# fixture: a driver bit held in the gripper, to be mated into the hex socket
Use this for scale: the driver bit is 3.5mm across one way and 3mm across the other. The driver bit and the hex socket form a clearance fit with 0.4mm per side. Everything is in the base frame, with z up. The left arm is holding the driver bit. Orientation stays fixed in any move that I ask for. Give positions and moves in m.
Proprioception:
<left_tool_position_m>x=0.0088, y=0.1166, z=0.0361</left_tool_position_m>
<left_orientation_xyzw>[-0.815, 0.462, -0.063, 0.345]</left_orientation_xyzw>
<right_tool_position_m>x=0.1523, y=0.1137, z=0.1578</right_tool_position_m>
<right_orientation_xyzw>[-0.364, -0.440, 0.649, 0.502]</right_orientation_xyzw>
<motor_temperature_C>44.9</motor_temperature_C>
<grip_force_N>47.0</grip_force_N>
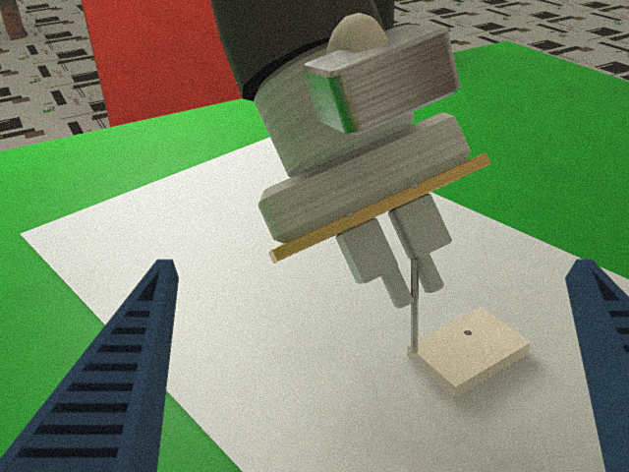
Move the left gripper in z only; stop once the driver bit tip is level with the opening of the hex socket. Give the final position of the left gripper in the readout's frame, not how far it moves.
x=0.0088, y=0.1166, z=0.0329
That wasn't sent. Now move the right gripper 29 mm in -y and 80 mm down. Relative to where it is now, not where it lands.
x=0.0000, y=-0.0290, z=-0.0800
